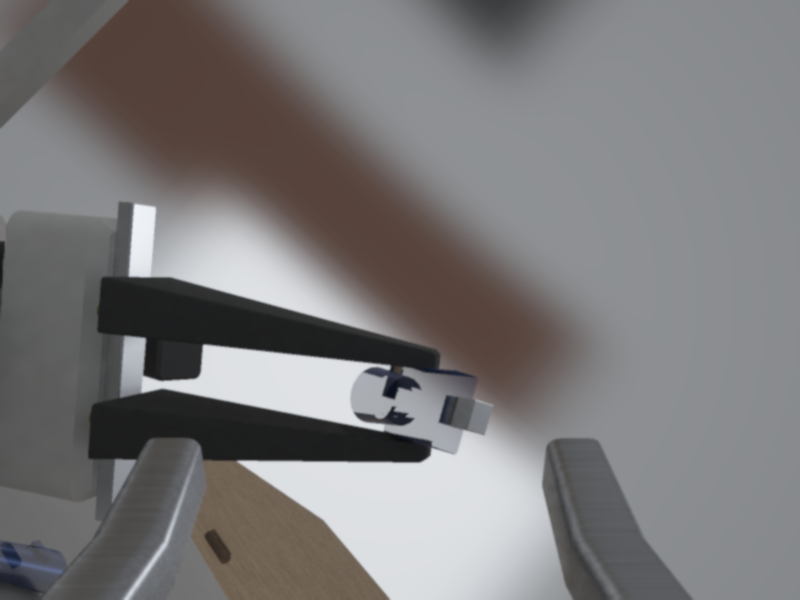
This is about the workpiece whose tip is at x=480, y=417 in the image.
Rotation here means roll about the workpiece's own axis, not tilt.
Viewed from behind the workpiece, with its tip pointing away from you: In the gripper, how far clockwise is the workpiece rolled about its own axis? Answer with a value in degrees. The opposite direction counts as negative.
-14
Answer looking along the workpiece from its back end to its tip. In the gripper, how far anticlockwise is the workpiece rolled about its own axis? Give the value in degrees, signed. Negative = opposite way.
14
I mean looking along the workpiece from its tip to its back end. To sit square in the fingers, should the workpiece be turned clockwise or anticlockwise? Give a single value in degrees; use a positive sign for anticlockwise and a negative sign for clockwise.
14
